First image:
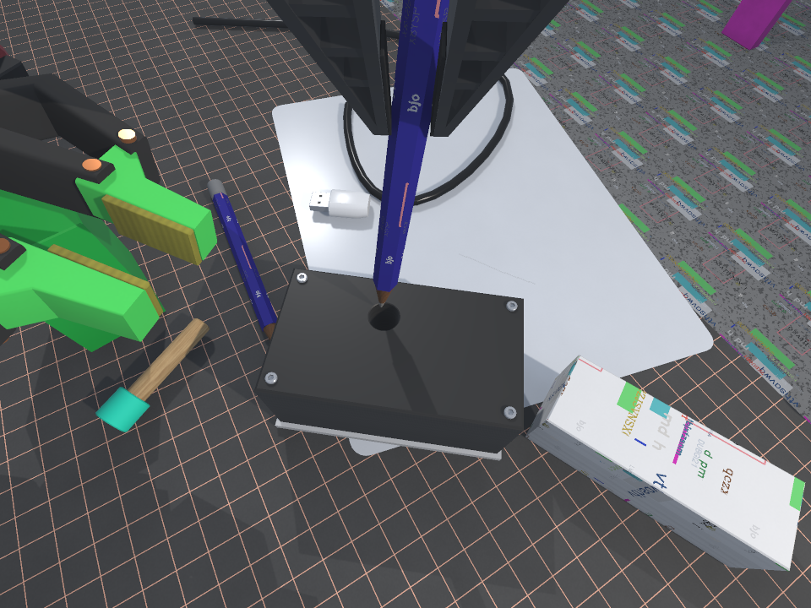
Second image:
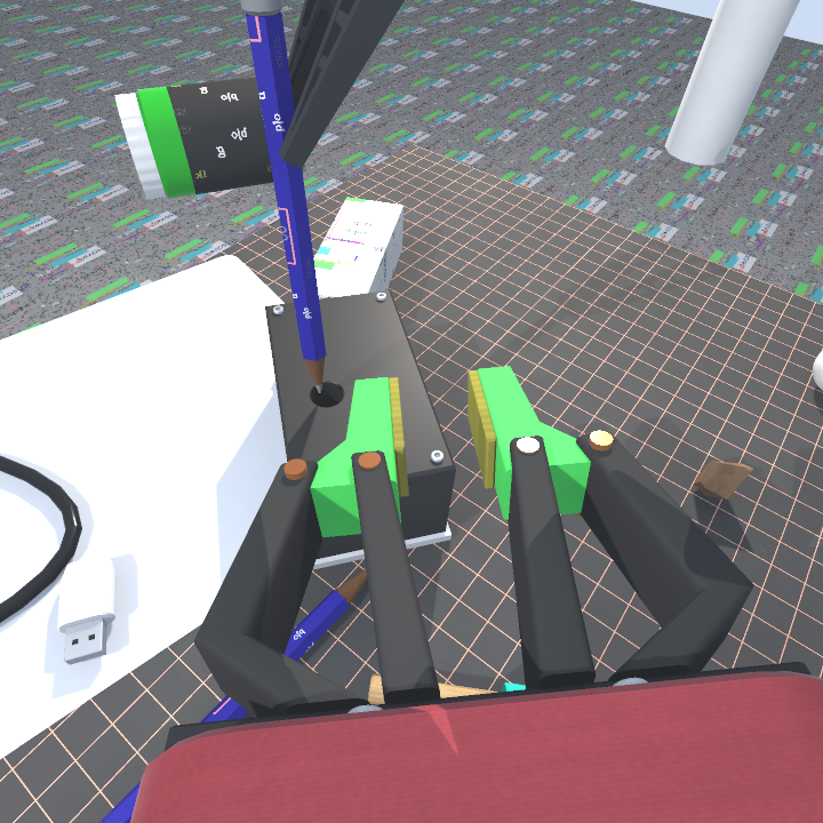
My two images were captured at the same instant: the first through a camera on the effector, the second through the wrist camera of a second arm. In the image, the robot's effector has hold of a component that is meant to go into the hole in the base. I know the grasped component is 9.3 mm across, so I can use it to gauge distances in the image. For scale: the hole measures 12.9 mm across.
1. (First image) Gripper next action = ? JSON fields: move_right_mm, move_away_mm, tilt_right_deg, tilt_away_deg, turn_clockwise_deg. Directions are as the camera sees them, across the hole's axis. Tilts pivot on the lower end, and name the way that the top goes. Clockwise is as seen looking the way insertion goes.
{"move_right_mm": 1.0, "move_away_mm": -3.0, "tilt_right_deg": -5, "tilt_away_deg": 0, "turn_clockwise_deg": 0}
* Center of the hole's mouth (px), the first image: (384, 316)
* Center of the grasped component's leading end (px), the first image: (381, 306)
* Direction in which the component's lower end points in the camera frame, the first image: [-0.12, 0.49, 0.86]
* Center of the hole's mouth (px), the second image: (327, 394)
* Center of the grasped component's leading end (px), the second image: (319, 392)
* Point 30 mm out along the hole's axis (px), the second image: (320, 335)
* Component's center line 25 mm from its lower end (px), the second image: (312, 339)
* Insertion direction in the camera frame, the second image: [-0.04, 0.65, 0.76]
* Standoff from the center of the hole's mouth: 3.3 mm
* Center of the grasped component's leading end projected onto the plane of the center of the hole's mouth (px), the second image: (320, 398)
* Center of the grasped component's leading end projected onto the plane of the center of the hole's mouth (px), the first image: (381, 310)
